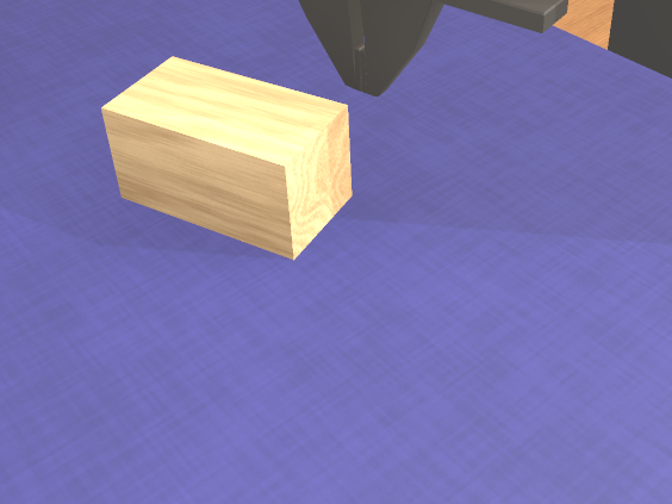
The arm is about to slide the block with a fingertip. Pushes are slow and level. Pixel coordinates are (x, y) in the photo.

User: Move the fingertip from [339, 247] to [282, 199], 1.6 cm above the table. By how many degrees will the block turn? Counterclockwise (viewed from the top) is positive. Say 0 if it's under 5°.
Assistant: 0
